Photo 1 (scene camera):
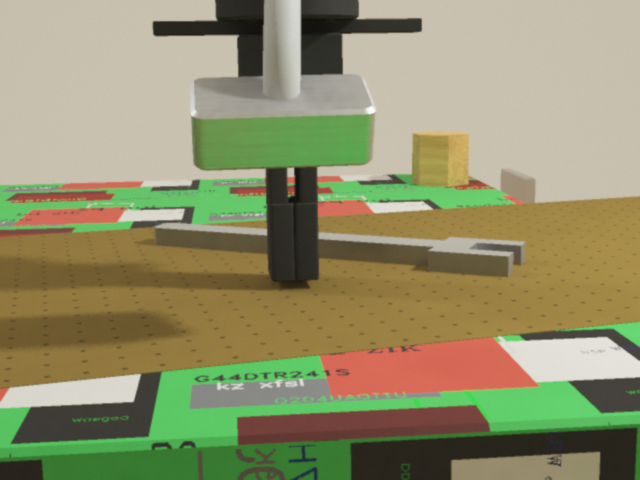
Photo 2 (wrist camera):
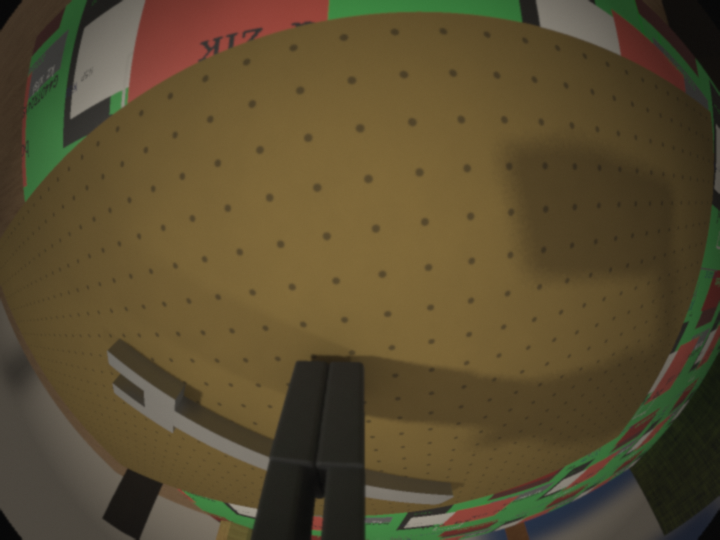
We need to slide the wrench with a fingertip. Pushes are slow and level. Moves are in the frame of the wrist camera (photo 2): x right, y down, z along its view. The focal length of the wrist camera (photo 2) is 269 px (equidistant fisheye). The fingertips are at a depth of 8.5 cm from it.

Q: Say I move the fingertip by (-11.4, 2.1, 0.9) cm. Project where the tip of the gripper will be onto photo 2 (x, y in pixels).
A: (125, 386)

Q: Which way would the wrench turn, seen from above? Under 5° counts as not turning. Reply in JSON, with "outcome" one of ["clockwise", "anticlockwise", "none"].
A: {"outcome": "anticlockwise"}

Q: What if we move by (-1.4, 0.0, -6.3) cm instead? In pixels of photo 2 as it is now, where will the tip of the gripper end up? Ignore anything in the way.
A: (206, 531)

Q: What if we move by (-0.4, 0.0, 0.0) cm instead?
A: (318, 388)

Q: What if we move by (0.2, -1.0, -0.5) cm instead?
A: (336, 367)

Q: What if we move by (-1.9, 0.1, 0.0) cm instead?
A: (277, 388)
